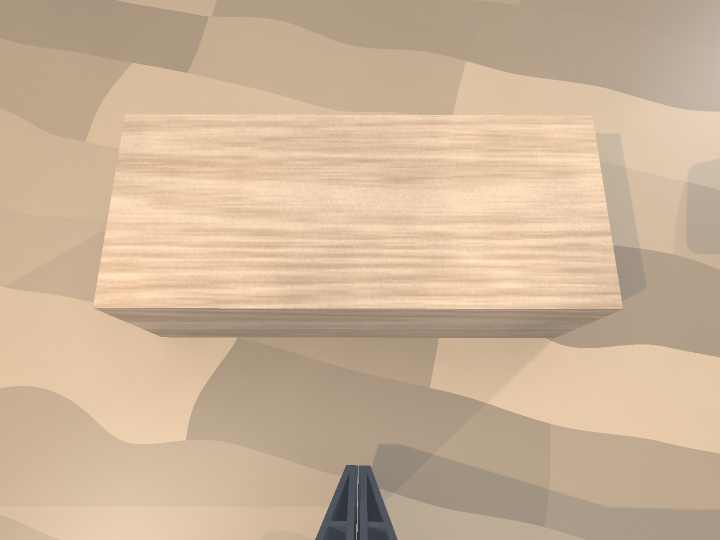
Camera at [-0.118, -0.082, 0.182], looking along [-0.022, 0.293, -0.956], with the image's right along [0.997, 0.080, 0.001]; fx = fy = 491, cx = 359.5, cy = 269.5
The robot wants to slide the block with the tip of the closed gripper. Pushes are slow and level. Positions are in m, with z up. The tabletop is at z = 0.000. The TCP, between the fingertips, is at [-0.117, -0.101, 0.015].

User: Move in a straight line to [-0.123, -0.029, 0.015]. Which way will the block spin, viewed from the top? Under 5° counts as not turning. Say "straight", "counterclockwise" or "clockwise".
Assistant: straight

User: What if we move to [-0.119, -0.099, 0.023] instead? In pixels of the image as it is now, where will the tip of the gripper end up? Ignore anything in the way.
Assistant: [350, 482]
